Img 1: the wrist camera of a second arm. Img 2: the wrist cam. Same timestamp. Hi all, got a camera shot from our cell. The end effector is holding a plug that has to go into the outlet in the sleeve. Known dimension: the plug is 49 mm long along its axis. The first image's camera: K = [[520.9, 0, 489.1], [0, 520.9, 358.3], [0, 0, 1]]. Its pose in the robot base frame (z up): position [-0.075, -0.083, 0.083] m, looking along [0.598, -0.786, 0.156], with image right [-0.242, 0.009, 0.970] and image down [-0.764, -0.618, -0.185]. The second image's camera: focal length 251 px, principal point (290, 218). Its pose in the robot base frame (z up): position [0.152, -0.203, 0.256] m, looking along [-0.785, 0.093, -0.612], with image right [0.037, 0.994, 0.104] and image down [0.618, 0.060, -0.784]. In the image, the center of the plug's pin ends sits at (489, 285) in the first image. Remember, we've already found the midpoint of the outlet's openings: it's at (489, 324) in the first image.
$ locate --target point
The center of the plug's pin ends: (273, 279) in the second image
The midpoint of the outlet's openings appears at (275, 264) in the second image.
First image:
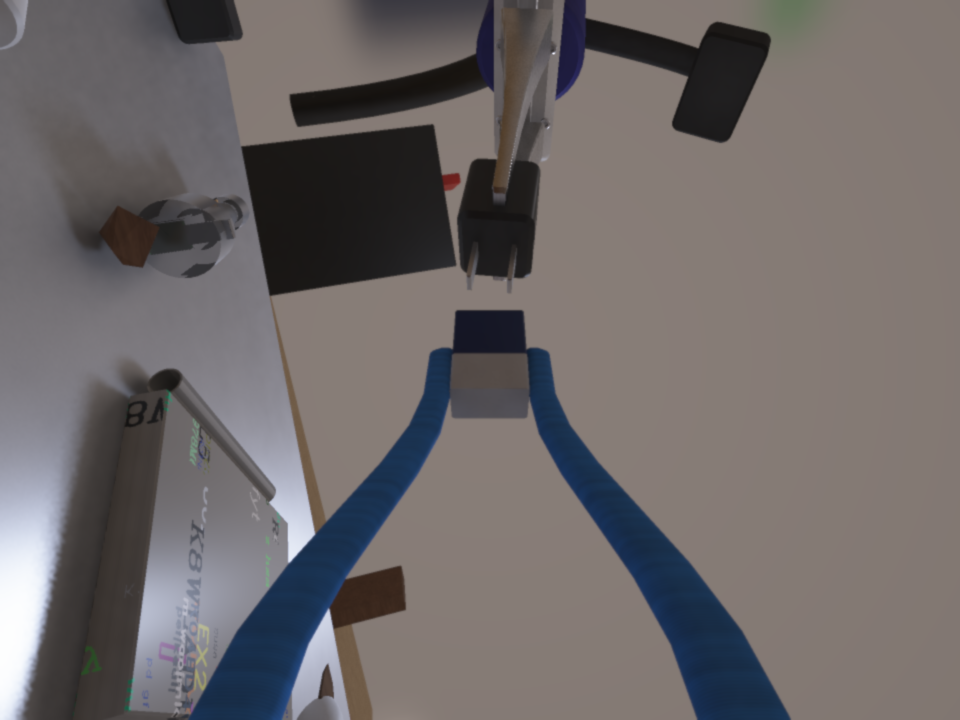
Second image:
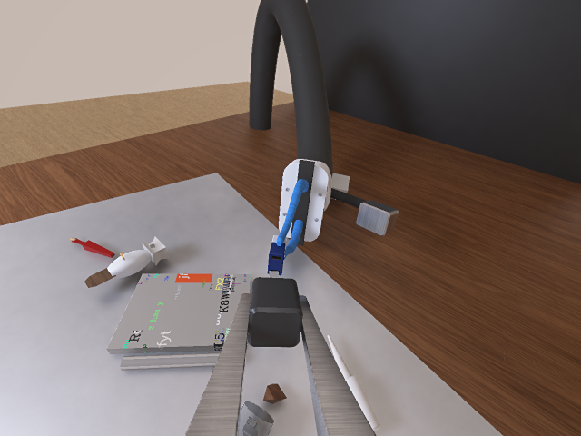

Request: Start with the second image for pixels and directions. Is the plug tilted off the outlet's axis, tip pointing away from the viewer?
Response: yes

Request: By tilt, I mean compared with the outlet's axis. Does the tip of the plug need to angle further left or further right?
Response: Further right

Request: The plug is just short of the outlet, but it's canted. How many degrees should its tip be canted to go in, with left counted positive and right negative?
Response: -7°
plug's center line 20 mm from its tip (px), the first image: (496, 243)
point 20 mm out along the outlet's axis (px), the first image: (489, 282)
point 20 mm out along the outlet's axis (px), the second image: (272, 281)
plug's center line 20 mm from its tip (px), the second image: (273, 296)
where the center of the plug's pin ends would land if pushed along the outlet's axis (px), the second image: (275, 265)
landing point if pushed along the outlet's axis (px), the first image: (489, 323)

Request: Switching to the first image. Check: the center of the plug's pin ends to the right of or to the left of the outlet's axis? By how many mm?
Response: 0.2 mm left

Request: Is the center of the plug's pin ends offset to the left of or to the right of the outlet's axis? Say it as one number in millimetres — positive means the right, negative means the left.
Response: -0.2
